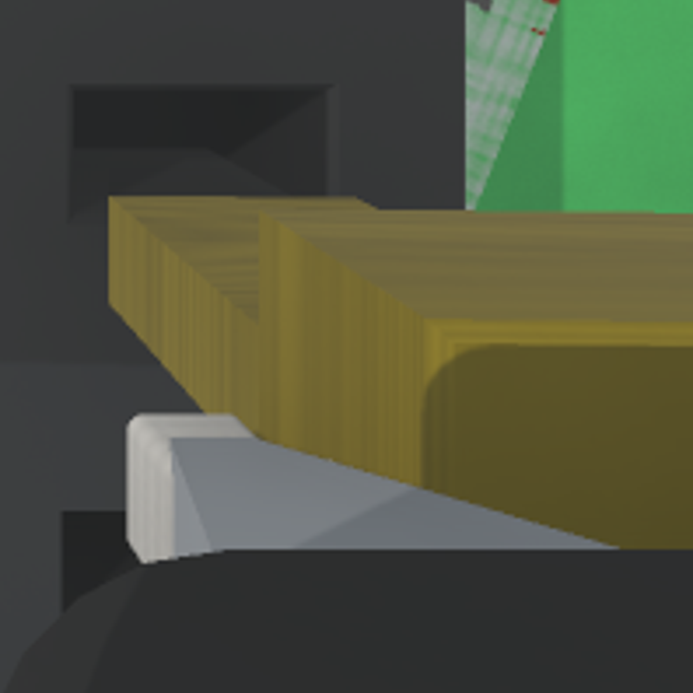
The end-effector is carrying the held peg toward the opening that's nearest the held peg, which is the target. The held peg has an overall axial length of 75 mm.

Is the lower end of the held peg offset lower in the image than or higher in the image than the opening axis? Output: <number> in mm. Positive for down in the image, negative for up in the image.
9.3
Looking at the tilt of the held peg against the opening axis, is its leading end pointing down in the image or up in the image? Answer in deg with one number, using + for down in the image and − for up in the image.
0
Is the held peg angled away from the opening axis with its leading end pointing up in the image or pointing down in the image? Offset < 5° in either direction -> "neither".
neither
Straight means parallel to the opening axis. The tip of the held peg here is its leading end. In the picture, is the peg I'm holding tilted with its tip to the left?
No
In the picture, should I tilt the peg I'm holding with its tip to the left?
Yes
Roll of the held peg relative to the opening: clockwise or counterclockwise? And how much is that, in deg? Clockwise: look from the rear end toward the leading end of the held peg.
0°
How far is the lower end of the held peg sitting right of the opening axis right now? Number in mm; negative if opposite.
-0.4
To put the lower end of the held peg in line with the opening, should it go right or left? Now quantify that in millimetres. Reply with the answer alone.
0.4 mm right
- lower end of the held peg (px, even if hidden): [227, 247]
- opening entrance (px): [203, 154]
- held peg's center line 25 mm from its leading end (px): [337, 331]
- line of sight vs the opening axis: 28°
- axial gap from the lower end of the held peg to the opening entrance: 7.4 mm
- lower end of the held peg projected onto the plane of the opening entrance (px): [200, 227]
